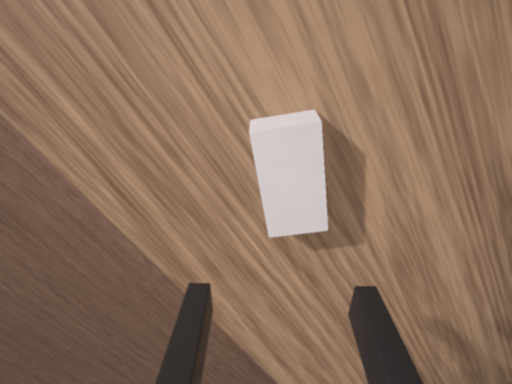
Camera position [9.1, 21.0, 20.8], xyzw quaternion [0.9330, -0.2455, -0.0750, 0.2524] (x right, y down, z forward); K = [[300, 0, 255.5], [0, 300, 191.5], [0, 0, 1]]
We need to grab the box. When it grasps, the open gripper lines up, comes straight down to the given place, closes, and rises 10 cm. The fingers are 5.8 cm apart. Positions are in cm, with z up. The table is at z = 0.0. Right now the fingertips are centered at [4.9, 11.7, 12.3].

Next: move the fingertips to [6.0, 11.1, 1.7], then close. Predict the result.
It's held firmly, and lifts cleanly.

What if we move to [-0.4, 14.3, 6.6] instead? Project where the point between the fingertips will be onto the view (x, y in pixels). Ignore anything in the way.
[175, 223]

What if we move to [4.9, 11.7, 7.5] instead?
[276, 228]

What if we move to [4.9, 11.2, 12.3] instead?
[286, 305]

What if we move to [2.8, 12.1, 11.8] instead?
[235, 301]
